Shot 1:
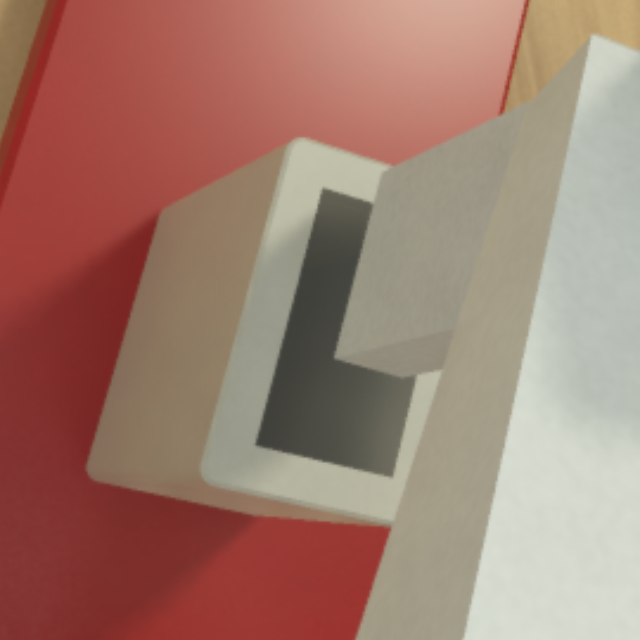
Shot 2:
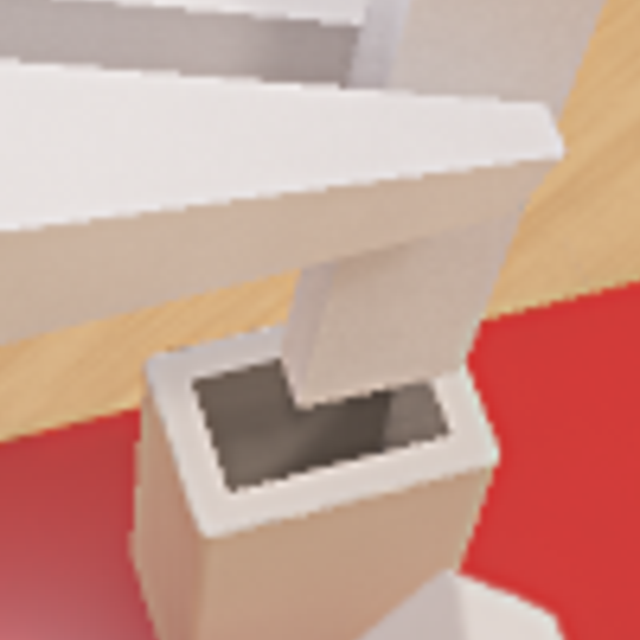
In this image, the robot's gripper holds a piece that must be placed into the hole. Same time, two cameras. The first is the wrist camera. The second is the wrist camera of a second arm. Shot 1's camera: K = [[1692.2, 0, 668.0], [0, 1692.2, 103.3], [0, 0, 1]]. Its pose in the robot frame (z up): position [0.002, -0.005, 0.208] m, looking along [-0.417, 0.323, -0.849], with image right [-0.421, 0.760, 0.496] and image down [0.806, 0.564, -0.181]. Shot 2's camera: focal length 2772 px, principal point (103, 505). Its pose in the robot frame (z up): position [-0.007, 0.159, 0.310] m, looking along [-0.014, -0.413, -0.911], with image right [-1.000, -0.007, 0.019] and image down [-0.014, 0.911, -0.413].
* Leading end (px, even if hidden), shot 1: (387, 275)
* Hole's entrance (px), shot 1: (357, 331)
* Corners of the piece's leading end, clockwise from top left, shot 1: (384, 186), (430, 202), (391, 365), (342, 351)
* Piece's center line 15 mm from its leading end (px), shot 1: (457, 251)
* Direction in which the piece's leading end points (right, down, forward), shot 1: [-0.51, 0.21, 0.83]
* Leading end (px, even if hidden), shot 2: (368, 365)
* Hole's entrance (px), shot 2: (320, 408)
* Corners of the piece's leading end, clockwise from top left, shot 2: (289, 361), (433, 330), (447, 369), (302, 401)
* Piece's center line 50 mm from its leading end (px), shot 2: (457, 88)
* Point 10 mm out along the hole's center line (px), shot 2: (330, 362)
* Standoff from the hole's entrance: 6.0 mm
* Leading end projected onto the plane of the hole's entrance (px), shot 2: (362, 392)
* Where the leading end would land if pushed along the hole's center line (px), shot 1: (364, 281)

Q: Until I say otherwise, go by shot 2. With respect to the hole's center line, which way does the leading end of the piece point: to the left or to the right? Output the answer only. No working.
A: Left

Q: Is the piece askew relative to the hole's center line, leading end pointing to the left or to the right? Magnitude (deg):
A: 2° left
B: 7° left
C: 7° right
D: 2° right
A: A

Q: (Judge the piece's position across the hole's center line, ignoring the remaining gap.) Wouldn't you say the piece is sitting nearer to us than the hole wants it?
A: No

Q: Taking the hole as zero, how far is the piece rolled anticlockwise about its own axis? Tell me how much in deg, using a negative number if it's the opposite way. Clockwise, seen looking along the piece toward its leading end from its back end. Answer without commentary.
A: -1

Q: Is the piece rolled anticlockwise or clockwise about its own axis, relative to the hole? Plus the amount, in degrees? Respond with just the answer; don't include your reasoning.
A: Clockwise, 1°

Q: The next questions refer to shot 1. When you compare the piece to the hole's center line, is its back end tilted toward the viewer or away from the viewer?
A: Away

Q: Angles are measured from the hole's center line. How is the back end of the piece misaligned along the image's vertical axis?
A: Tilted up

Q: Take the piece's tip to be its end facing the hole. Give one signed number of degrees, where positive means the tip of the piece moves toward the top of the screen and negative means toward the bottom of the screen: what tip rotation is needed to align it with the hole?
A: 2
